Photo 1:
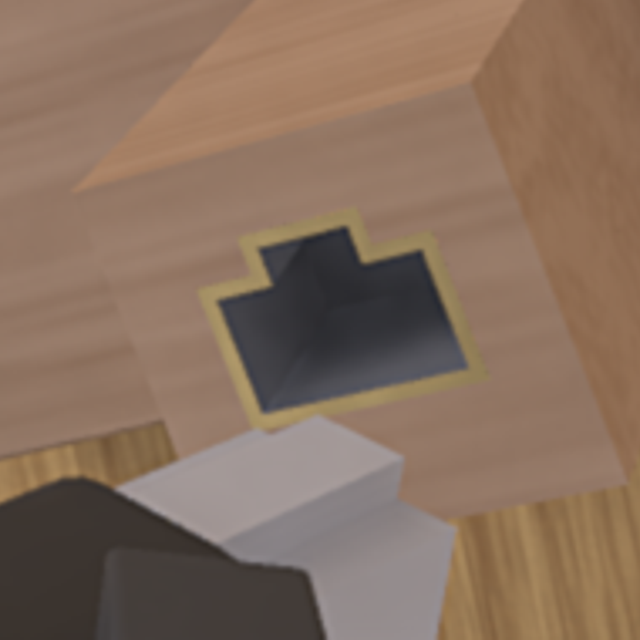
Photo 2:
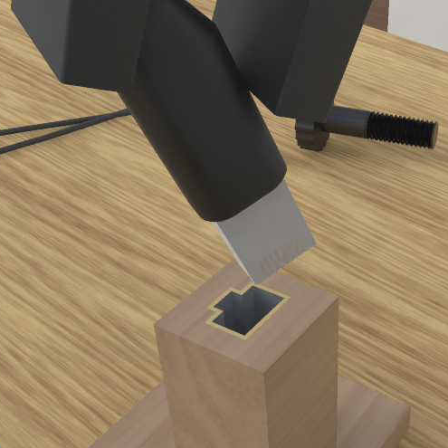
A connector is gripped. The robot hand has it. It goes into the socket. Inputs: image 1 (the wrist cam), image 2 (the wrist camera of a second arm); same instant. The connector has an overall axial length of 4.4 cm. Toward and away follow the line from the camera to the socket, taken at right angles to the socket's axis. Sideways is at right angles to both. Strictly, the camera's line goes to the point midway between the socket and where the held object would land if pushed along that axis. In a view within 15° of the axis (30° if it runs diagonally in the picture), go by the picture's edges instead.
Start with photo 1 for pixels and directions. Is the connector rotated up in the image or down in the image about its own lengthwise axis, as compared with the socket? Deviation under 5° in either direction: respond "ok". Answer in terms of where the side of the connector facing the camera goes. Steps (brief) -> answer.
Across its tip, its midline runs from (250, 486) to (447, 589)
Matched to the socket, that would run from (254, 543) to (443, 528)
So it's rolled about 30° down in the image
So: down
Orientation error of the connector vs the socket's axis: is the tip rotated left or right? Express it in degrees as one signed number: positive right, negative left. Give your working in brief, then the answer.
Tip at (346, 536)
10 mm back along its center line: (219, 597)
If it were straight, that would be at (294, 635)
The difference has a component of 83.4 px left
At about 22.78 px/mm, that's 83.4 / 22.78 = 3.7 mm
Its tail end leans asin(3.7 / 10) = 22° that way, so its tip points right
So: 22
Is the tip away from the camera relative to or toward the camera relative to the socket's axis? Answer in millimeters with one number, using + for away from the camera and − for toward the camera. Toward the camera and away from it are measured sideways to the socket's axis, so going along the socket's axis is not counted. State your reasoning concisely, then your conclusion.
Photo 1: tip at (346, 536), socket at (340, 333)
Photo 2: tip at (278, 255), socket at (248, 309)
Let g be the gap along the axis, d the offset away from photo 1's camera, and s the offset to the right in photo 1
s ≈ 5.1 mm
In photo 1 it looks 8.2 mm out along the axis: 0.45 g + 0.89 d - 0.03 s = 8.2
In photo 2 it looks 8.4 mm out along the axis: 0.78 g - 0.63 d + 0.04 s = 8.4
Solving: g = 12.8 mm, d = 2.9 mm
So: 2.9
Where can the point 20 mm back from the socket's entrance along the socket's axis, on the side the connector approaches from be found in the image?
(238, 499)
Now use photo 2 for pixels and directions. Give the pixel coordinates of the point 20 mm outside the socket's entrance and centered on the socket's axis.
(240, 210)
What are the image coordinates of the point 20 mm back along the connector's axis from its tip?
(223, 159)
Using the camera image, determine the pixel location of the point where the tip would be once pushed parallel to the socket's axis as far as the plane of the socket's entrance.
(280, 316)
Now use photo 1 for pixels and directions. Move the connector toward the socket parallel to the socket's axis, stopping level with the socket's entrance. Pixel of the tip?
(403, 426)
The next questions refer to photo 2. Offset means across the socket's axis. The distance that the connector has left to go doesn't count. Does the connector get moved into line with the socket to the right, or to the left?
left
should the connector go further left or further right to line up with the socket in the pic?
further left
